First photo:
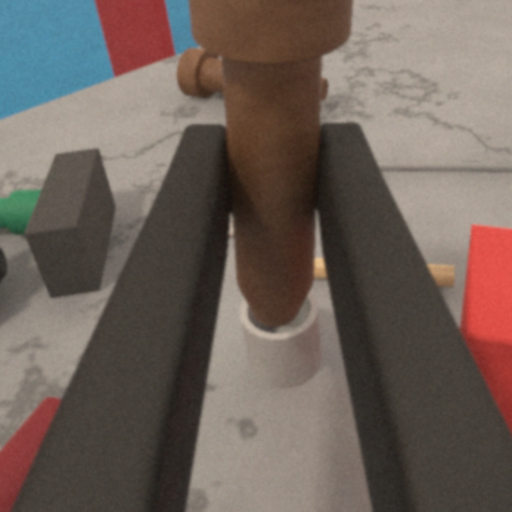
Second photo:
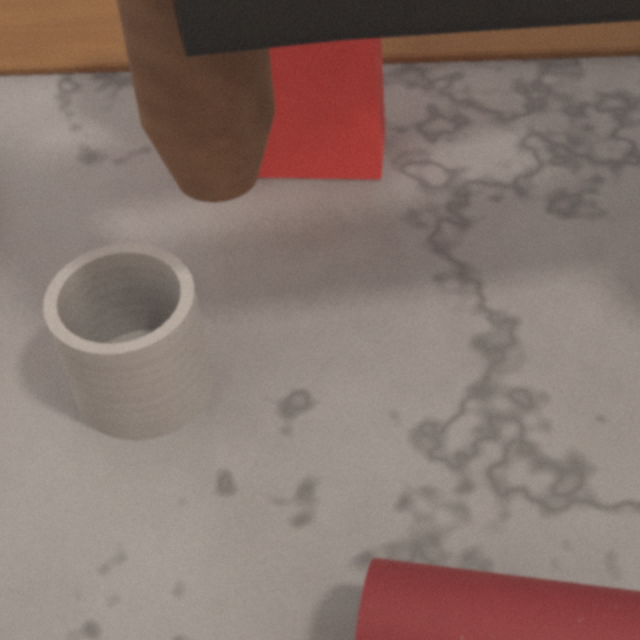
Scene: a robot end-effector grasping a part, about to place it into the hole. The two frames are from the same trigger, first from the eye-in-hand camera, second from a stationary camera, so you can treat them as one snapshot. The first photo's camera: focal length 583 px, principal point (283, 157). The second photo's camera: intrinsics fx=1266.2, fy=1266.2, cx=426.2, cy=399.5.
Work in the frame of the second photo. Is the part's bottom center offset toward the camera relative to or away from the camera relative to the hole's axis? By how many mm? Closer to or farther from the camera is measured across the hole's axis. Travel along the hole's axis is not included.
0.5 mm away

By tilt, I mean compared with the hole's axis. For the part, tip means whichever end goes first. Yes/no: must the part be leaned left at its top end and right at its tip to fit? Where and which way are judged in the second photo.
yes

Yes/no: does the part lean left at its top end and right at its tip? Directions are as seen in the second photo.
no

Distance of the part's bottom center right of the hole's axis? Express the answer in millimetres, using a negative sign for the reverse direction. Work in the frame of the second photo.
19.2

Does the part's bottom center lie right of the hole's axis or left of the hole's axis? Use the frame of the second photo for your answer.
right

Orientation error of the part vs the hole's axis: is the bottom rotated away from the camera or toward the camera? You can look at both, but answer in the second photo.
toward

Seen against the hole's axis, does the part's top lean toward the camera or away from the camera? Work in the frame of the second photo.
away
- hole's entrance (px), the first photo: (278, 308)
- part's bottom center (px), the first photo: (275, 308)
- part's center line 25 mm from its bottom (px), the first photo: (274, 237)
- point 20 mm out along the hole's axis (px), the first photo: (272, 259)
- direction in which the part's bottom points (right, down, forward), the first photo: [0.00, 0.83, 0.56]
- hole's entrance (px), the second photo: (119, 296)
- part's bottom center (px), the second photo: (217, 177)
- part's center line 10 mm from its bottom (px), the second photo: (209, 122)
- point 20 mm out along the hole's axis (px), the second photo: (92, 206)
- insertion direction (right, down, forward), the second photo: [0.01, 0.61, 0.79]
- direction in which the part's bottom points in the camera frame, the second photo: [0.00, 0.68, 0.73]
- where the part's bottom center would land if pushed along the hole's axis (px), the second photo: (234, 269)
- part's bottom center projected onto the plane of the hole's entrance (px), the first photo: (282, 358)
